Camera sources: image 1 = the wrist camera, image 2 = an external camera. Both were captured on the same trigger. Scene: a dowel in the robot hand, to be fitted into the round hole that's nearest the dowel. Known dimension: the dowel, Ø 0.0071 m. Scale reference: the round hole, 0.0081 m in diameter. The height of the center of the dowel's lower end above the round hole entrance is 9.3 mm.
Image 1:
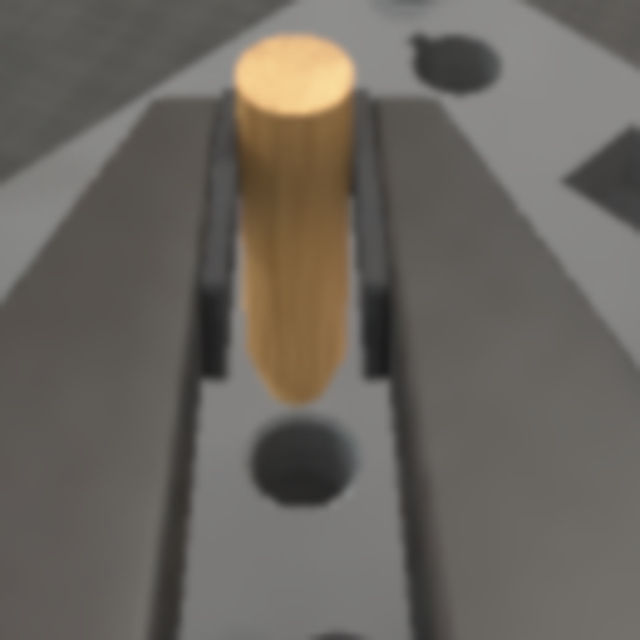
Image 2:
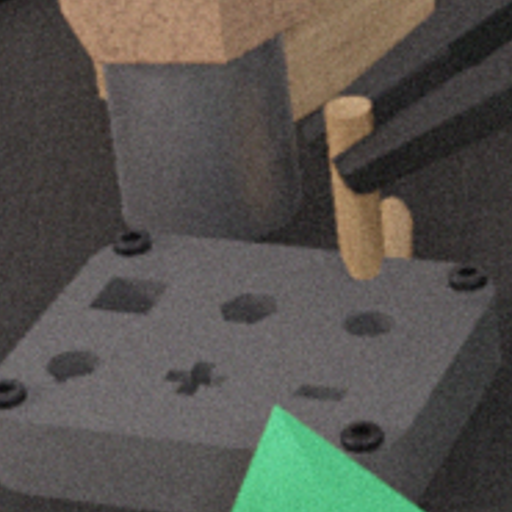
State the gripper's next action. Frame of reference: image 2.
It's lined up and straight, so guide it straight in.
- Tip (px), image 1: [297, 380]
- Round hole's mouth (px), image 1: [302, 460]
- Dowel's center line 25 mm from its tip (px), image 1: [295, 128]
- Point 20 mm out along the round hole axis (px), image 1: [303, 283]
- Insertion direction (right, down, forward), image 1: [0.00, 0.74, 0.67]
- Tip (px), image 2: [365, 272]
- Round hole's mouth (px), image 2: [370, 321]
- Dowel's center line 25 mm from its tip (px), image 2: [350, 133]
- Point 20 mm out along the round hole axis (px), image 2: [358, 212]
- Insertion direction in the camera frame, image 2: [0.08, 0.87, 0.49]
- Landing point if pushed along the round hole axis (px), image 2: [370, 323]
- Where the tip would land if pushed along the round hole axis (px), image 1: [297, 458]
